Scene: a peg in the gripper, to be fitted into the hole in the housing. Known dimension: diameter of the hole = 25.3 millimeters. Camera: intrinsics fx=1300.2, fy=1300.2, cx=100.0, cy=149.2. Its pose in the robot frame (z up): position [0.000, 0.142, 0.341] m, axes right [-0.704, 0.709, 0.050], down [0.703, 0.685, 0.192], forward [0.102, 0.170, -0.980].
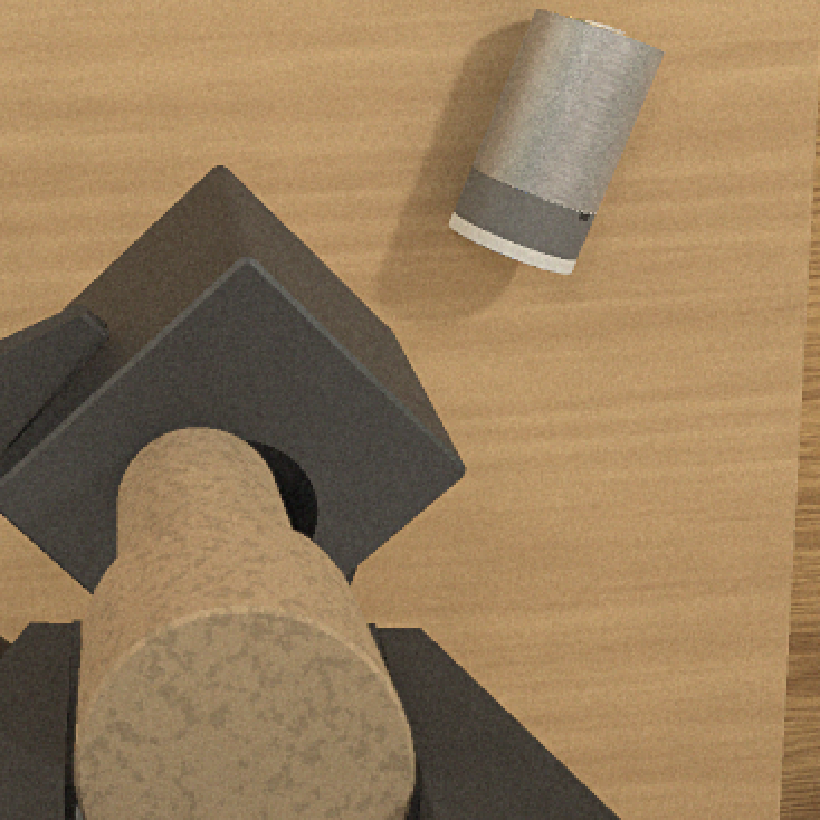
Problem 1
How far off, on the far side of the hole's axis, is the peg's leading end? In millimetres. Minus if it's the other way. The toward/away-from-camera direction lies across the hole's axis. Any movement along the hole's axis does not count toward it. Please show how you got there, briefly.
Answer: Tip at (198, 506), hole at (236, 514)
Gap along the axis ≈ 2.2 mm
Pushed straight in, it lands at (197, 499)
Its miss has a component of 19.7 px closer to the camera
Scale that way ≈ 5.84 px/mm
Offset = 19.7 / 5.84 = 3.4 mm
Answer: -3.4
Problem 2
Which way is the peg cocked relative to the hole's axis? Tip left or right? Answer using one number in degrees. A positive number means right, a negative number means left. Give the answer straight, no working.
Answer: -1
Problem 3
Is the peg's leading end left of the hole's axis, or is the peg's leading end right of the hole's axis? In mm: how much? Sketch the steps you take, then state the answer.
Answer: Tip at (198, 506), hole at (236, 514)
Gap along the axis ≈ 2.2 mm
Pushed straight in, it lands at (197, 499)
Its miss has a component of 36.4 px left
Scale that way ≈ 6.47 px/mm
Offset = 36.4 / 6.47 = 5.6 mm
Answer: left, 5.6 mm
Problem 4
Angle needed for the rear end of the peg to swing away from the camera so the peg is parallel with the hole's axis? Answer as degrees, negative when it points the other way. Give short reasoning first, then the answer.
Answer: Tip at (198, 506)
50 mm back along its center line: (225, 661)
If it were straight, that would be at (223, 727)
The difference has a component of 61.2 px closer to the camera
At about 7.55 px/mm, that's 61.2 / 7.55 = 8.1 mm
Its rear end leans asin(8.1 / 50) = 9° that way, so its tip points farther from the camera
Answer: 9
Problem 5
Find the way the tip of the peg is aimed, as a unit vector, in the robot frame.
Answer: [0.04, 0.12, -0.99]
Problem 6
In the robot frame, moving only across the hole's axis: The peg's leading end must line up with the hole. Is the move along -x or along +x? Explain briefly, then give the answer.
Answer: Move right ≈ 5.6 mm, along [-0.80, 0.60, 0.07]
Move farther from the camera ≈ 3.4 mm, along [0.60, 0.80, -0.04]
x: 5.6 × -0.8 + 3.4 × 0.6 = -2.4 mm
Answer: -x
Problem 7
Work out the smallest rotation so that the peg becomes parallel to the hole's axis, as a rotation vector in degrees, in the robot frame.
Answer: [-7, 7, 1]
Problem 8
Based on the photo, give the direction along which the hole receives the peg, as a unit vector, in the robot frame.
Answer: [-0.08, 0.01, -1.00]
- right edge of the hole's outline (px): (317, 504)
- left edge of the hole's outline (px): (155, 524)
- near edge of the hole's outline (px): (226, 440)
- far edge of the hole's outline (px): (246, 586)
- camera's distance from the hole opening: 21.0 cm
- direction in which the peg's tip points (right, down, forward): [0.01, -0.08, 1.00]
